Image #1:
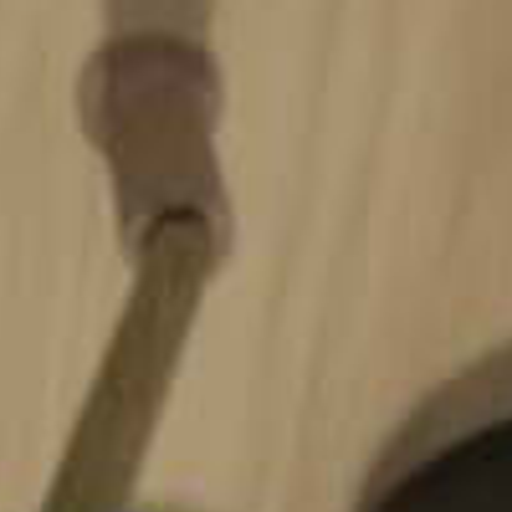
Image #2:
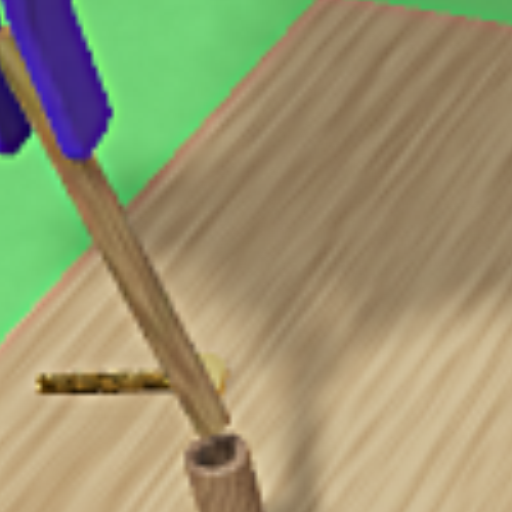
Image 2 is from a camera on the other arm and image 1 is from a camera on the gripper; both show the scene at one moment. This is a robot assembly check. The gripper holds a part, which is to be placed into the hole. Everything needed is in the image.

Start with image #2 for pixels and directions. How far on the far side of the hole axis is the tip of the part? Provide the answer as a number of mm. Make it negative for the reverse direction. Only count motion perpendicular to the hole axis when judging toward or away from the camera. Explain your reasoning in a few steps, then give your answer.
Image #2: tip at [213, 425], hole at [215, 451]
Image #1: tip at [183, 250], hole at [179, 243]
Let g be the gap along the axis, d the offset away from image #2's camera, and s the offset to the right in image #2
s ≈ 0.7 mm
In image #2 it looks 3.8 mm out along the axis: 0.76 g + 0.65 d = 3.8
In image #1 it looks 0.6 mm out along the axis: 0.51 g - 0.8 d - 0.31 s = 0.6
Solving: g = 3.8 mm, d = 1.4 mm
Answer: +1.4
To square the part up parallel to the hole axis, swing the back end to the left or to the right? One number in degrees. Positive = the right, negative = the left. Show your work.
Tip at [213, 425]
50 mm back along its center line: [50, 114]
If it were straight, that would be at [132, 125]
The difference has a component of 78.4 px to the left
At about 7.96 px/mm, that's 78.4 / 7.96 = 9.8 mm
Its back end leans asin(9.8 / 50) = 11° that way, so its tip points to the right
Answer: +11
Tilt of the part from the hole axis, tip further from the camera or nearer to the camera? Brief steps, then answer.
If it were straight, the part would be seen about 51° from end-on
It's seen about 63° from end-on
Its back end leans 63 - 51 = 12° further from the camera, so its tip points nearer to the camera
Answer: Nearer
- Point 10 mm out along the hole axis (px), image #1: [191, 305]
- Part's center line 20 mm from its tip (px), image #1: [138, 367]
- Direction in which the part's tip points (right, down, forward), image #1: [0.22, -0.54, 0.81]
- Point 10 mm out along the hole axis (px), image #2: [201, 400]
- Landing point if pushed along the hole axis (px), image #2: [218, 444]
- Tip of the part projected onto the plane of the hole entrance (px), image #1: [178, 227]
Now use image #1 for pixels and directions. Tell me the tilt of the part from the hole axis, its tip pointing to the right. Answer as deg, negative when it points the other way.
+15
